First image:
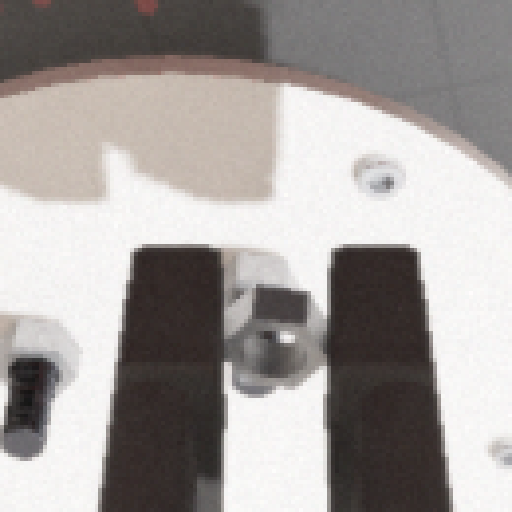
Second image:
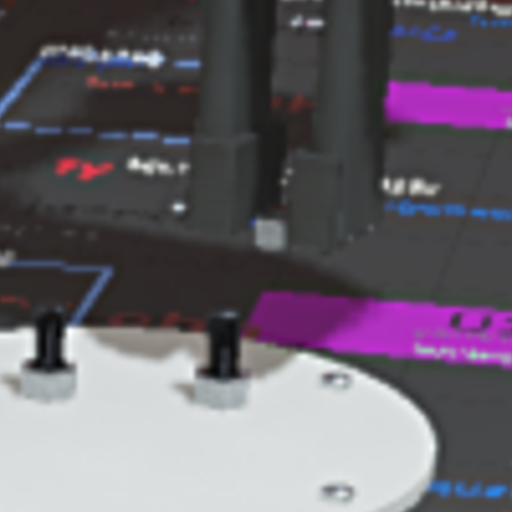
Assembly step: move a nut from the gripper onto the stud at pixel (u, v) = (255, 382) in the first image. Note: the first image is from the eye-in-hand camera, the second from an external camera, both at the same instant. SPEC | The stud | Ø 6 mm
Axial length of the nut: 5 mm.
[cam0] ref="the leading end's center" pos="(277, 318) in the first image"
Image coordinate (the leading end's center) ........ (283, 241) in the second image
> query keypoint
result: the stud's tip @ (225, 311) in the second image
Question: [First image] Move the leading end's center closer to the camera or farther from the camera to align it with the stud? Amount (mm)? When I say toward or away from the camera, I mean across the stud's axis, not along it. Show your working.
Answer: The first image: leading end at (277, 318), stud at (255, 382)
The second image: leading end at (283, 241), stud at (225, 311)
Let g be the gap along the axis, d the offset away from the first image's camera, and s the offset to the right in the first image
s ≈ 2.4 mm
In the first image it looks -6.5 mm out along the axis: 0.75 g + 0.66 d - 0.01 s = -6.5
In the second image it looks 12.6 mm out along the axis: 0.95 g - 0.3 d - 0.13 s = 12.6
Solving: g = 7.7 mm, d = -18.6 mm
Answer: Farther, 18.6 mm

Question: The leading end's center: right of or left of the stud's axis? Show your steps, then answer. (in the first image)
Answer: Leading end at (277, 318), stud at (255, 382)
Gap along the axis ≈ 7.8 mm
Pushed straight on, it lands at (277, 265)
Its miss has a component of 21.3 px right
Scale that way ≈ 9.04 px/mm
Offset = 21.3 / 9.04 = 2.4 mm
Answer: Right

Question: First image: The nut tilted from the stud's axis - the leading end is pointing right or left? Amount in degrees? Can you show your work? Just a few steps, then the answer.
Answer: Leading end at (277, 318)
10 mm back along its center line: (269, 392)
If it were straight, that would be at (277, 393)
The difference has a component of 8.1 px left
At about 10.34 px/mm, that's 8.1 / 10.34 = 0.8 mm
Its rear end leans asin(0.8 / 10) = 5° that way, so its leading end points right
Answer: Right, 5 degrees
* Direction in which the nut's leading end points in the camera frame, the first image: [0.08, -0.65, 0.75]
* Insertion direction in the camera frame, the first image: [0.00, -0.66, 0.75]
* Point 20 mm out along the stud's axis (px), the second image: (230, 200)
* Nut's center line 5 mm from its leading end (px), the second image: (282, 214)
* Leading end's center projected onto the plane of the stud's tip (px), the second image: (281, 283)

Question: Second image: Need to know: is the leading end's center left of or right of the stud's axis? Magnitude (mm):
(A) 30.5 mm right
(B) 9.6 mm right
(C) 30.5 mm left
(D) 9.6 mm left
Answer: B

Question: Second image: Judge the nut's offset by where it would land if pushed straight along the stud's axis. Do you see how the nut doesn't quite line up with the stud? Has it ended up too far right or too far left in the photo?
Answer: It's ended up too far right.
